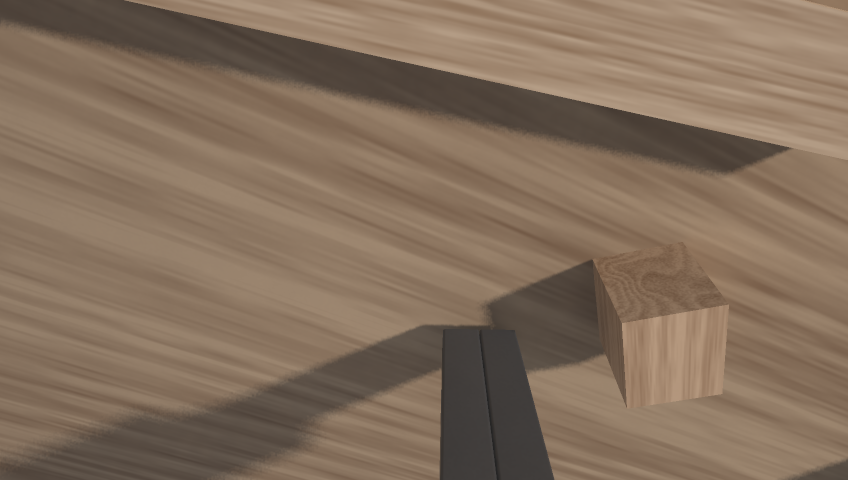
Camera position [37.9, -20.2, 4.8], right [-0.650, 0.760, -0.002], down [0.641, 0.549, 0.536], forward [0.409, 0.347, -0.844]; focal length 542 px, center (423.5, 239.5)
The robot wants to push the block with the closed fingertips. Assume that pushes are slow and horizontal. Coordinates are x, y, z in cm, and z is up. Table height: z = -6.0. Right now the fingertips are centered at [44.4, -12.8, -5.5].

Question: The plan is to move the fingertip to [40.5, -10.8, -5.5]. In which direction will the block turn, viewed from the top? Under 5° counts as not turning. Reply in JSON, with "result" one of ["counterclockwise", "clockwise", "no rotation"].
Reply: {"result": "clockwise"}

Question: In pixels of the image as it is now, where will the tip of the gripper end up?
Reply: [653, 290]

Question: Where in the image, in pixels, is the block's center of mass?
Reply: [655, 324]

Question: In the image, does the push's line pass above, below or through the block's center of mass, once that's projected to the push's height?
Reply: Above it
